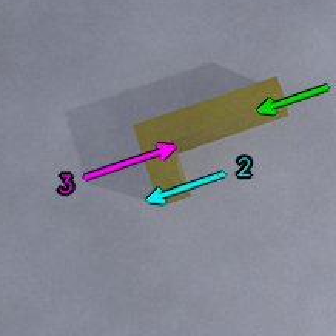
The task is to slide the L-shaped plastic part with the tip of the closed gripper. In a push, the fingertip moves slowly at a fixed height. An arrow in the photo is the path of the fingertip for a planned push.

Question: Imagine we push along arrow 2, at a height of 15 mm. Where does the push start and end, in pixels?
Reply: From [223, 174] to [149, 199]

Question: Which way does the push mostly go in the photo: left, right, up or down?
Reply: left

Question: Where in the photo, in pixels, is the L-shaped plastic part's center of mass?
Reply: [202, 132]

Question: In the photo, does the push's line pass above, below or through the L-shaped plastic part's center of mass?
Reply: Below it

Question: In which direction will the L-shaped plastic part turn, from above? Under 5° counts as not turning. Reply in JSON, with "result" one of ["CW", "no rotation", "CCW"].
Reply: {"result": "CW"}
